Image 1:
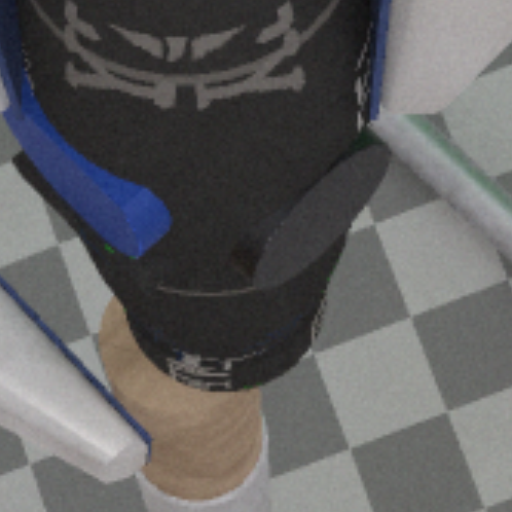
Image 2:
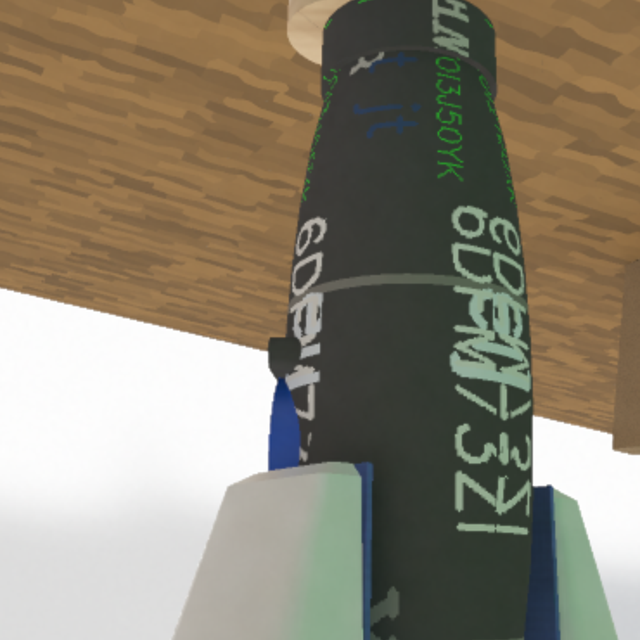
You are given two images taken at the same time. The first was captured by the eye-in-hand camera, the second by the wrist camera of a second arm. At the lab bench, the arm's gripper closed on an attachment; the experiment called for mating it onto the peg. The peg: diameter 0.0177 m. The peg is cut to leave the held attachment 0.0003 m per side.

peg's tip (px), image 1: [177, 337]
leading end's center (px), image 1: [225, 296]
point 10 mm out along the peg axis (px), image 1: [171, 305]
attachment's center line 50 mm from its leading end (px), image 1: [203, 82]
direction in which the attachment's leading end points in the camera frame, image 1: [0.02, 0.21, 0.98]
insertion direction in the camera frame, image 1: [0.02, 0.21, 0.98]
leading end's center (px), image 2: [409, 38]
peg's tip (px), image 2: [354, 36]
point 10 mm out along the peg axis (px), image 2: [353, 103]
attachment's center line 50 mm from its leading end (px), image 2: [408, 417]
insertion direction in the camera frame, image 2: [0.00, -0.94, 0.33]
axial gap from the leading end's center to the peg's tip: 0.2 mm
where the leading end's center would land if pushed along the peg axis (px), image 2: [409, 37]
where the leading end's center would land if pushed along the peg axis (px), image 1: [225, 296]

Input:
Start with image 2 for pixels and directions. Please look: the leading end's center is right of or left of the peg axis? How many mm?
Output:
right, 7.1 mm

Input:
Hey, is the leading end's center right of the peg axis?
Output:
yes

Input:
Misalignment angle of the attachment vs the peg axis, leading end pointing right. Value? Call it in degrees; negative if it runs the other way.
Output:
0
